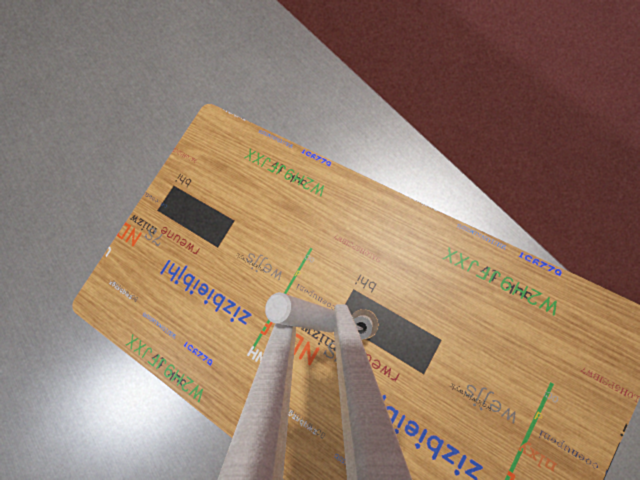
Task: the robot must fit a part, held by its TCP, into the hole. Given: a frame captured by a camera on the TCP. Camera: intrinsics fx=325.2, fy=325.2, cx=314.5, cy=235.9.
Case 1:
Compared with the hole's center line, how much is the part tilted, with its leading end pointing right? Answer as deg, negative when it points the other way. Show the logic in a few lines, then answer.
Leading end at (362, 328)
50 mm back along its center line: (328, 320)
If it were straight, that would be at (358, 334)
The difference has a component of 30.2 px left
At about 2.16 px/mm, that's 30.2 / 2.16 = 14.0 mm
Its back end leans asin(14.0 / 50) = 16° that way, so its leading end points right
So: 16
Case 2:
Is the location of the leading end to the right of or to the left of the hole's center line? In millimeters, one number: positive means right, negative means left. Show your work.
Leading end at (362, 328), hole at (361, 327)
Gap along the axis ≈ 0.3 mm
Pushed straight in, it lands at (362, 328)
Its miss has a component of 1.0 px right
Scale that way ≈ 1.67 px/mm
Offset = 1.0 / 1.67 = 0.6 mm
So: 0.6
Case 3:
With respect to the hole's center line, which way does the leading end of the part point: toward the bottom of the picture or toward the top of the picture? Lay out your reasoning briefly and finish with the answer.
Leading end at (362, 328)
50 mm back along its center line: (328, 320)
If it were straight, that would be at (358, 334)
The difference has a component of 13.7 px toward the top of the picture
At about 2.24 px/mm, that's 13.7 / 2.24 = 6.1 mm
Its back end leans asin(6.1 / 50) = 7° that way, so its leading end points toward the bottom of the picture
So: down
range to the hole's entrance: 20.6 cm
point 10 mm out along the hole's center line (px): (360, 328)
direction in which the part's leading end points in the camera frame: [0.44, 0.32, 0.84]
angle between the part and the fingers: 44°
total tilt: 18°
